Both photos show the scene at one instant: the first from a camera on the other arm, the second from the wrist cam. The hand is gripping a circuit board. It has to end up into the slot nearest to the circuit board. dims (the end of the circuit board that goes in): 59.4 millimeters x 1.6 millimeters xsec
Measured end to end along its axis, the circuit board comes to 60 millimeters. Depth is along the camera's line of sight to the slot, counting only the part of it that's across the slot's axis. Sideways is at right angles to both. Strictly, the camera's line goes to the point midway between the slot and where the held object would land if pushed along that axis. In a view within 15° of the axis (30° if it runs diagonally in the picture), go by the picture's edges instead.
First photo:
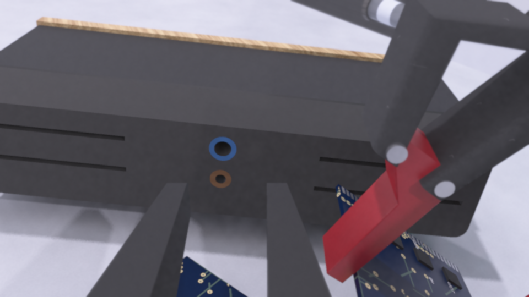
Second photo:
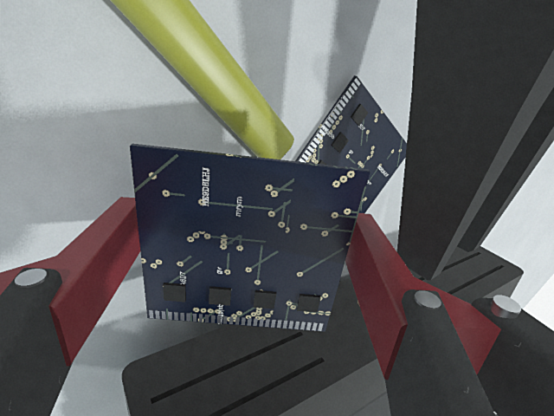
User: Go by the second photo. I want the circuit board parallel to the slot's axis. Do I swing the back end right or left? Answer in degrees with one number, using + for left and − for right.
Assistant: 1.3
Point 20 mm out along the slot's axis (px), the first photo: (398, 228)
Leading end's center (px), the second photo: (238, 323)
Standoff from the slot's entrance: 20 mm
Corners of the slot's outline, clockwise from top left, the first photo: (315, 186), (461, 201), (459, 205), (314, 190)

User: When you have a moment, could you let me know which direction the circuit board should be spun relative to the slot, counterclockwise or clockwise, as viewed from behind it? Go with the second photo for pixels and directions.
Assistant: Counterclockwise
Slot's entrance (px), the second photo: (235, 363)
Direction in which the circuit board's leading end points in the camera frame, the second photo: [-0.12, 0.86, 0.50]
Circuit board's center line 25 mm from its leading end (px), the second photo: (243, 266)
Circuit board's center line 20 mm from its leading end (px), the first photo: (412, 265)
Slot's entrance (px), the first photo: (388, 195)
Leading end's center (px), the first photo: (398, 228)

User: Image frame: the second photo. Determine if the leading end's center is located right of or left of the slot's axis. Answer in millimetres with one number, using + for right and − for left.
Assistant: 0

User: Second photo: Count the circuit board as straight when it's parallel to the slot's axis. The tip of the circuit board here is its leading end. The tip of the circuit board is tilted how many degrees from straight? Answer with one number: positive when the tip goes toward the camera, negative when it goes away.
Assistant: -2.2°

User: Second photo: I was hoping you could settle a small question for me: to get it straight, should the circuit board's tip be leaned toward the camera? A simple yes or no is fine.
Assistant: Yes
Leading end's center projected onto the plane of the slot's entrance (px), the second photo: (235, 362)
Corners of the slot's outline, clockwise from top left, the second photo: (151, 397), (299, 331), (302, 335), (153, 403)
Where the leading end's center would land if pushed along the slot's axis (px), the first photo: (388, 196)
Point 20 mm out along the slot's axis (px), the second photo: (237, 323)

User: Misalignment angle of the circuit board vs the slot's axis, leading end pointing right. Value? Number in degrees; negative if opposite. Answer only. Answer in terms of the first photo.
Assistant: -1.1
